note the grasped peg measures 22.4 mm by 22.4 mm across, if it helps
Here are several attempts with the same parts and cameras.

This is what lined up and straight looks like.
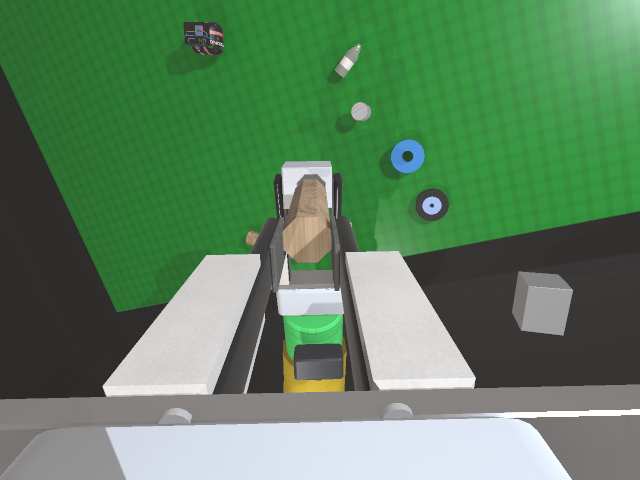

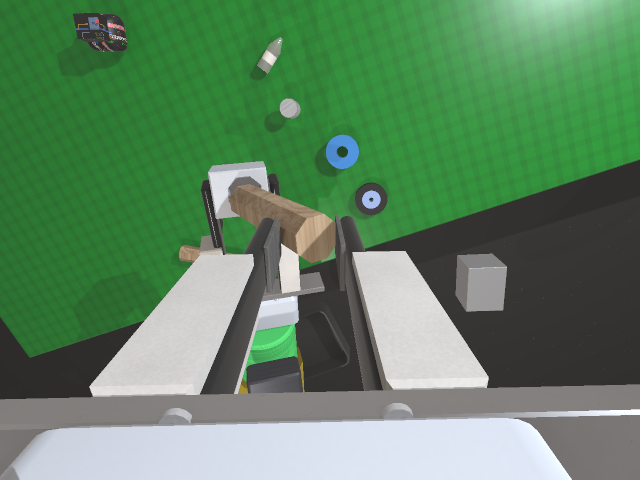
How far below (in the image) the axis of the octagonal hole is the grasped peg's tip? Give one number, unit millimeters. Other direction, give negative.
4
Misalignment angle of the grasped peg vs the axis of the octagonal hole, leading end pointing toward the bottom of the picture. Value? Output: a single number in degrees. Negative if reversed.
1
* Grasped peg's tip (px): (245, 200)
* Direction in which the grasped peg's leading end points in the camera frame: [-0.52, -0.27, 0.81]

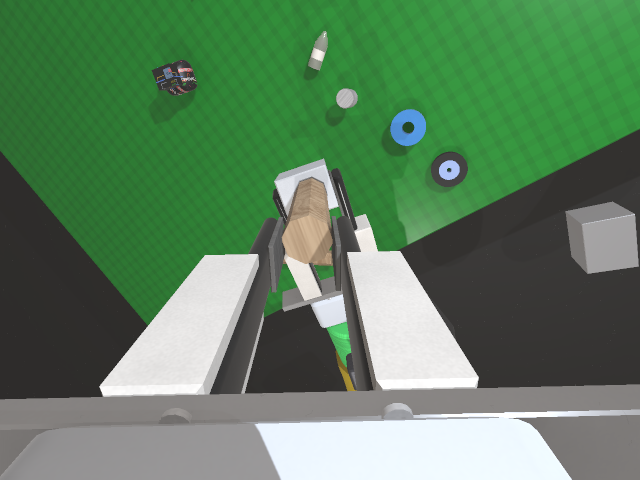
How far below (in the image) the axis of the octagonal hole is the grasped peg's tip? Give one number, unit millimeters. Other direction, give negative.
0
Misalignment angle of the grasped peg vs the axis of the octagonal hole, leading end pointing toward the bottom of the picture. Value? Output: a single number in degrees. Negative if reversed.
0
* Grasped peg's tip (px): (310, 194)
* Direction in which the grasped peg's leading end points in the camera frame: [-0.01, -0.33, 0.94]
